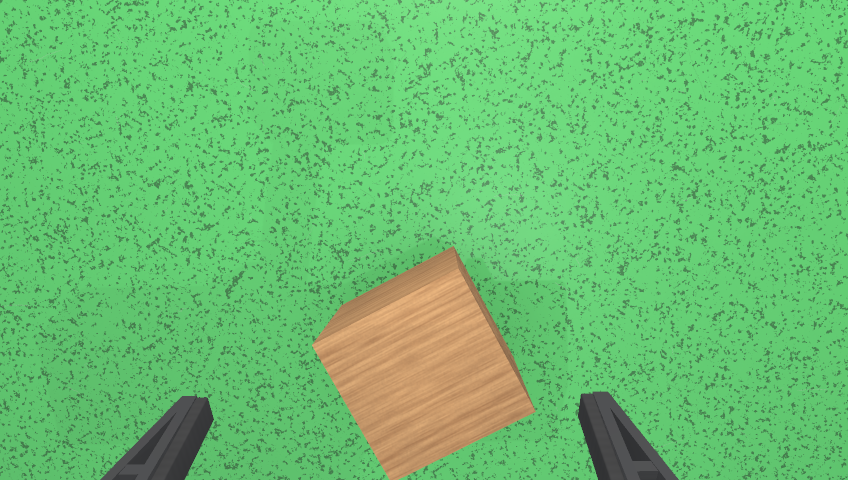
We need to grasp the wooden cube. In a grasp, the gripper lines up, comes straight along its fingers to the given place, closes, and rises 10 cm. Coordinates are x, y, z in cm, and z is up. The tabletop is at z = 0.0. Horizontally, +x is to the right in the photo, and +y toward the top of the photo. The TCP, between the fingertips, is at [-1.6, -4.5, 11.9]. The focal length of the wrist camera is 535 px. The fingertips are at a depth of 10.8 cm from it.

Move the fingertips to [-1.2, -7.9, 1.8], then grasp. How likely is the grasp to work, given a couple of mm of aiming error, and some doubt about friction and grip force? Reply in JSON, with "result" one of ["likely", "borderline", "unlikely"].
{"result": "unlikely"}
